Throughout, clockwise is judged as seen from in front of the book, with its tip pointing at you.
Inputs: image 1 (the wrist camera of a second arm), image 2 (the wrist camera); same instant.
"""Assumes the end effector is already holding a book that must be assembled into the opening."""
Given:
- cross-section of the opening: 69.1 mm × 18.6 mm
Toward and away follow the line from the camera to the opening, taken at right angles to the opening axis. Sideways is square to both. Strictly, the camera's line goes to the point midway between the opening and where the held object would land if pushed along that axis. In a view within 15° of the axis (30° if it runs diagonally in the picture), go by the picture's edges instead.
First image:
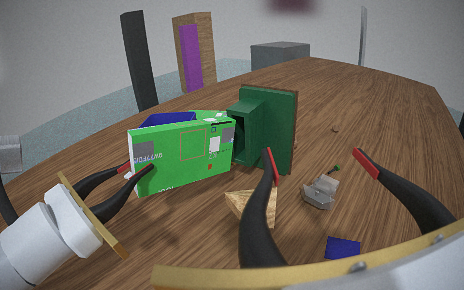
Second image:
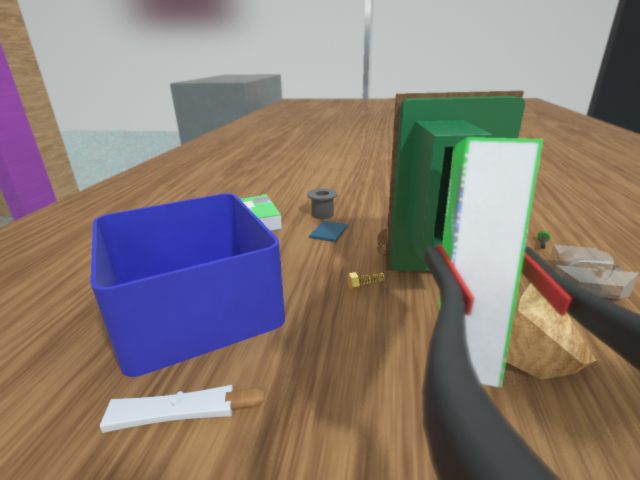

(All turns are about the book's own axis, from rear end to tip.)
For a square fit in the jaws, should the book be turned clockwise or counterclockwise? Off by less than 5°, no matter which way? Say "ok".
ok
